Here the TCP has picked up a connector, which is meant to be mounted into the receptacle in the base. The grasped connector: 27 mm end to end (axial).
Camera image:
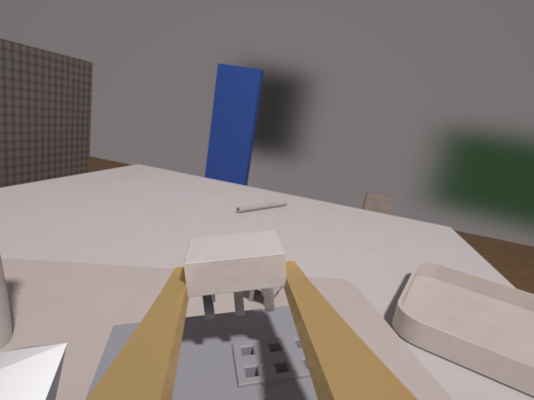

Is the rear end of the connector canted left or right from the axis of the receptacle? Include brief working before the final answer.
Leading end at (239, 304)
20 mm back along its center line: (235, 261)
If it were straight, that would be at (238, 261)
The difference has a component of 2.8 px left
At about 2.48 px/mm, that's 2.8 / 2.48 = 1.1 mm
Its rear end leans asin(1.1 / 20) = 3° that way, so its leading end points right
=> left
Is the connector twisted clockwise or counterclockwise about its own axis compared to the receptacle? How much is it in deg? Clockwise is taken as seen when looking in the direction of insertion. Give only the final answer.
clockwise, 4°
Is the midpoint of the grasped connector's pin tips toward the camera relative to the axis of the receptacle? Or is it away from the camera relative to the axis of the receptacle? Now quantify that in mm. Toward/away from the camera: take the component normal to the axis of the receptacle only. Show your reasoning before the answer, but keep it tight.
Leading end at (239, 304), receptacle at (278, 355)
Gap along the axis ≈ 19.1 mm
Pushed straight in, it lands at (240, 343)
Its miss has a component of 13.5 px away from the camera
Scale that way ≈ 1.62 px/mm
Offset = 13.5 / 1.62 = 8.3 mm
=> away, 8.3 mm
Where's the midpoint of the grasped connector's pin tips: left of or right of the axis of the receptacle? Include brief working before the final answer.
Leading end at (239, 304), receptacle at (278, 355)
Gap along the axis ≈ 19.1 mm
Pushed straight in, it lands at (240, 343)
Its miss has a component of 37.8 px left
Scale that way ≈ 2.36 px/mm
Offset = 37.8 / 2.36 = 16.0 mm
=> left
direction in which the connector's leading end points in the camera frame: [0.06, 0.96, 0.27]
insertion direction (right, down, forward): [0.00, 0.96, 0.27]
